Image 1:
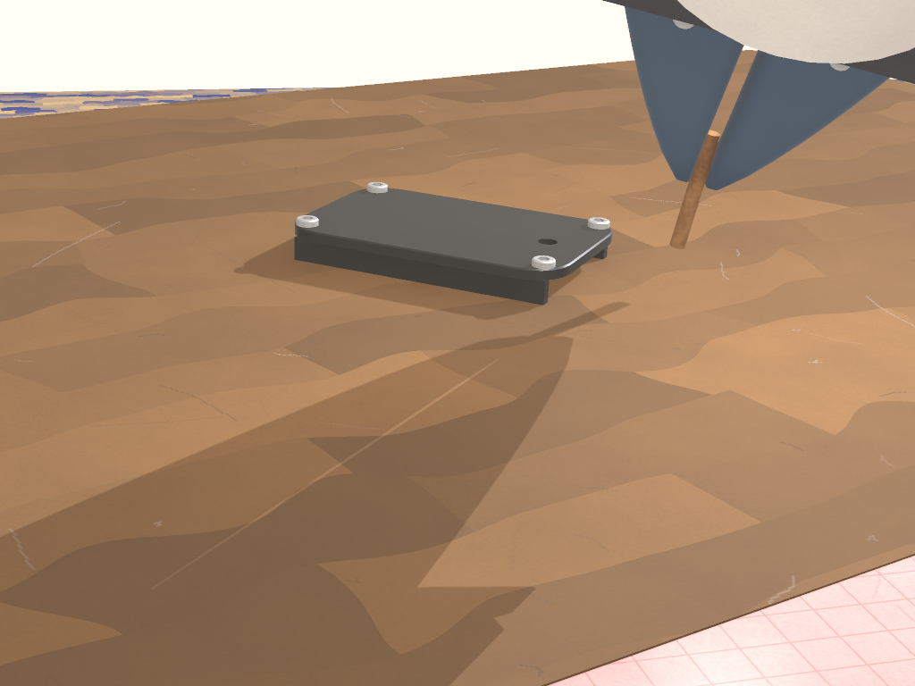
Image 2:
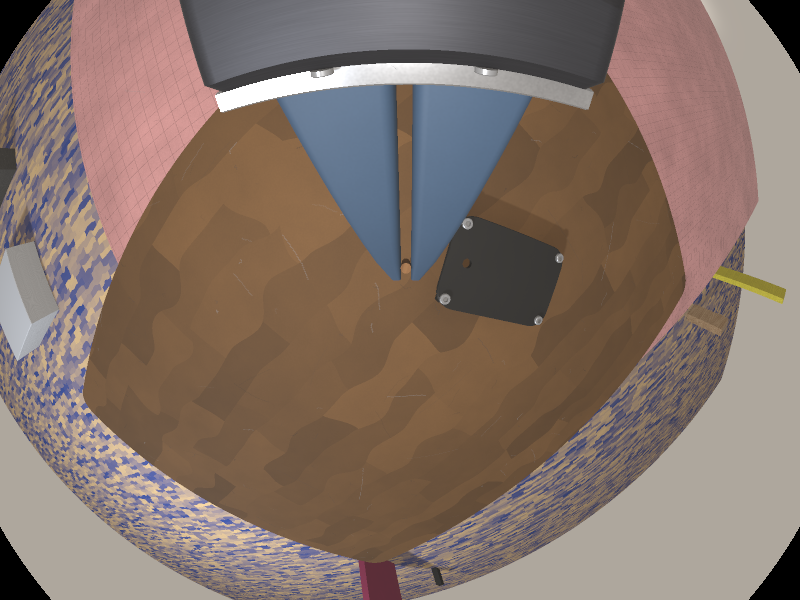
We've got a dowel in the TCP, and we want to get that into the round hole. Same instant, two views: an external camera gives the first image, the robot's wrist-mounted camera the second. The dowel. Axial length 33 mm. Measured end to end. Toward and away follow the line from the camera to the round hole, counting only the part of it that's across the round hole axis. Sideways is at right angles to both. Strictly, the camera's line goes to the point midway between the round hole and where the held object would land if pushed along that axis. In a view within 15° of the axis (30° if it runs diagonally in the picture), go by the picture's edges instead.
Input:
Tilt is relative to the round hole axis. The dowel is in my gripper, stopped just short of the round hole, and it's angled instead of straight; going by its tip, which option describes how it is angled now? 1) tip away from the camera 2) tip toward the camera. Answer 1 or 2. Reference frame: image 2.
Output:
1

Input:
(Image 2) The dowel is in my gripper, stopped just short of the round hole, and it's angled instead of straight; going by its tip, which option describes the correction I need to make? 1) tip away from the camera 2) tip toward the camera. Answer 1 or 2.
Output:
2

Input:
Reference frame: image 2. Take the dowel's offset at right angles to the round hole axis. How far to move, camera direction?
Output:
31 mm away from the camera.

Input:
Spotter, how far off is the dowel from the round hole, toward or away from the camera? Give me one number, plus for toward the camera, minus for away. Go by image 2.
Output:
+31 mm
